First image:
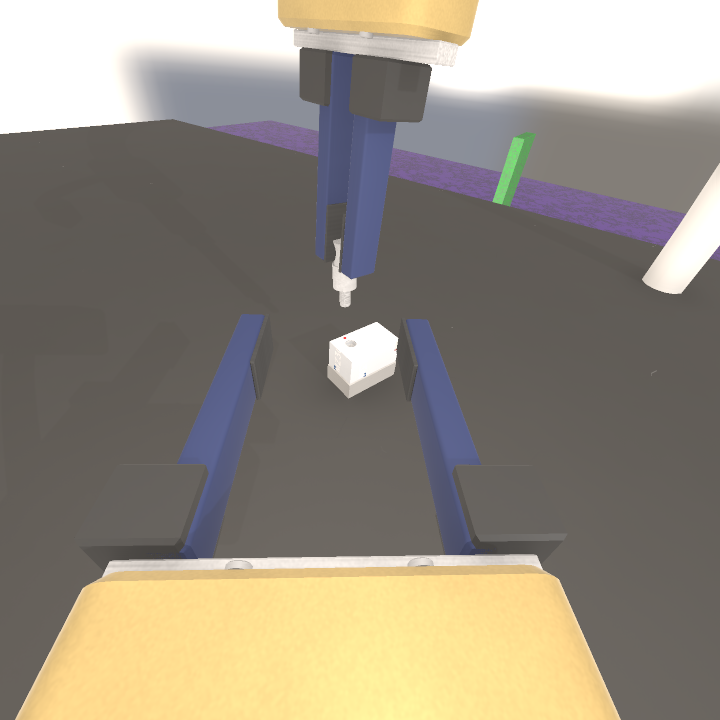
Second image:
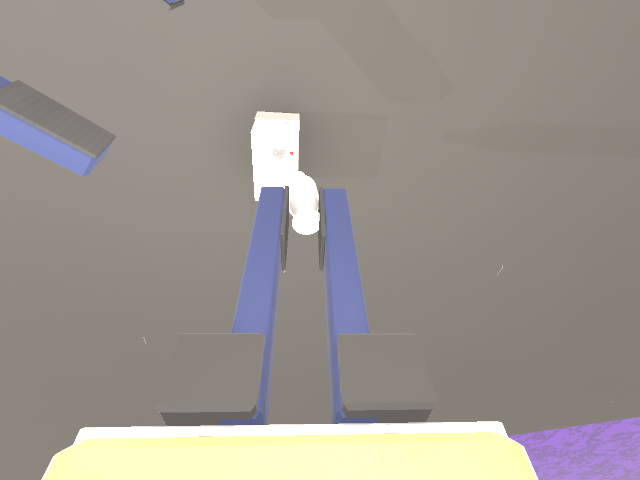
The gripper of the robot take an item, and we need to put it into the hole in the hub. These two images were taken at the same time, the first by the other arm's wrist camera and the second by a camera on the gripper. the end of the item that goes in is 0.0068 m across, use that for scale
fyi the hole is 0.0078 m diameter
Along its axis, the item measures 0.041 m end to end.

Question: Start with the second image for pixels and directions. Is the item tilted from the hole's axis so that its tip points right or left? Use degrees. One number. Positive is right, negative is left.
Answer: -6
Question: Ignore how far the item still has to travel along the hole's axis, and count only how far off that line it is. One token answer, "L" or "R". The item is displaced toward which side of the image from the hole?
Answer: R
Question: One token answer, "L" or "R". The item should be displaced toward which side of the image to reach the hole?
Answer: L
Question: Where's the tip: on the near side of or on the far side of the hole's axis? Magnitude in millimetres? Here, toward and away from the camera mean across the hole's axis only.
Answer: 0.9 mm to the far side
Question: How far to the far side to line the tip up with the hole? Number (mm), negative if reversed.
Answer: -0.9
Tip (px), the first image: (345, 305)
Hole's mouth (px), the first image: (350, 343)
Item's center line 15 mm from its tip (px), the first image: (344, 283)
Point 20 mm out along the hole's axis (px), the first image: (352, 318)
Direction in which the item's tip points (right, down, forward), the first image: [0.00, 0.79, 0.62]
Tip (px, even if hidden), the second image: (298, 176)
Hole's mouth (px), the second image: (279, 152)
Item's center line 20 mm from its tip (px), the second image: (302, 196)
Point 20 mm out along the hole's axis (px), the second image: (276, 168)
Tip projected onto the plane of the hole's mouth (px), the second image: (299, 156)
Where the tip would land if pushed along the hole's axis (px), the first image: (343, 334)
